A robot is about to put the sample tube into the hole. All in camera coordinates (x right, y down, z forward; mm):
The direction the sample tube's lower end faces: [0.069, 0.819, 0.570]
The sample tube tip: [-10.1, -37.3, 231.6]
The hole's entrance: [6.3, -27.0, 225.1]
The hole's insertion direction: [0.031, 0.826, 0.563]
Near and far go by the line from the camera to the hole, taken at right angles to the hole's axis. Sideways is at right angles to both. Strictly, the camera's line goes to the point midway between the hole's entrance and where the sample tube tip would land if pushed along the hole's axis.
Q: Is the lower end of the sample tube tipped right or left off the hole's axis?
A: Right
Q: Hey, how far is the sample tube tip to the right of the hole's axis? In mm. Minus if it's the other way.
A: -15.9
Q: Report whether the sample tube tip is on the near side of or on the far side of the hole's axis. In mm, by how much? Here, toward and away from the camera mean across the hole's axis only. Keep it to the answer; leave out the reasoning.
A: 11.5 mm to the far side
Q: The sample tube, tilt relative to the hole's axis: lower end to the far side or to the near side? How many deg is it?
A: 0 deg
